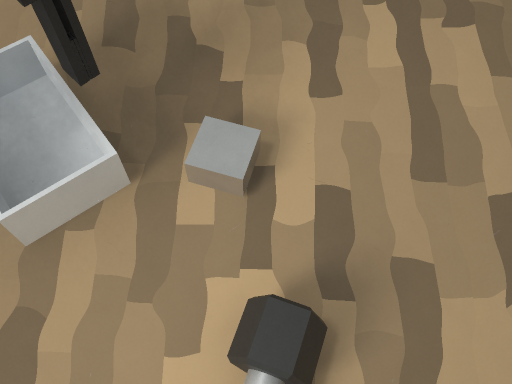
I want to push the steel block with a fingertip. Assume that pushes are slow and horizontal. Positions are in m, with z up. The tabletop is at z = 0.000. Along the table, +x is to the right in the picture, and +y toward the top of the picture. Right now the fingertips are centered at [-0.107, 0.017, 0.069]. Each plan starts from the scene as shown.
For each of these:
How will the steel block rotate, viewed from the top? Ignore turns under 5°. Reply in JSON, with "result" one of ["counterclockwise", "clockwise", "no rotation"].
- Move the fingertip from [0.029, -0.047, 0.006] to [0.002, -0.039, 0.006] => {"result": "clockwise"}
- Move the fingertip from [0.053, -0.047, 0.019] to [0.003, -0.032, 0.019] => {"result": "clockwise"}
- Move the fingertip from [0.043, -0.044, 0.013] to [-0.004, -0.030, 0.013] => {"result": "clockwise"}
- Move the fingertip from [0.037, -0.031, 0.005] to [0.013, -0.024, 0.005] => {"result": "no rotation"}
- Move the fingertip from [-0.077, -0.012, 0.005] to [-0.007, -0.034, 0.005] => {"result": "counterclockwise"}
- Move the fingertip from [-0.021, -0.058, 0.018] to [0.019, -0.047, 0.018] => {"result": "counterclockwise"}
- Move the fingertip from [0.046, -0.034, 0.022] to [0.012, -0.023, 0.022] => {"result": "no rotation"}
